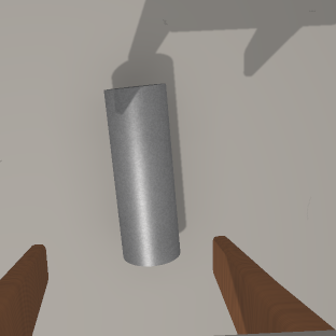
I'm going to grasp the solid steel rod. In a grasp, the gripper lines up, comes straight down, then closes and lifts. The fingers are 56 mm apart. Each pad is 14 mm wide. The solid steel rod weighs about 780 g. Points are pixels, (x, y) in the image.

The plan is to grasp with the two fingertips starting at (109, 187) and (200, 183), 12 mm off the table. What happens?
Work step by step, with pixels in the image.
Way in: clear.
The fingers overlap it by 23 mm from their tips.
Width at the pads: 35 mm
Once gripped, the pads press on it head-on.
Weight: about 780 g
Center of mass: (143, 173), 9 mm horizontally from the middle of where it's gripped
The pads can hold that.
Answer: It's held firmly, and lifts cleanly.
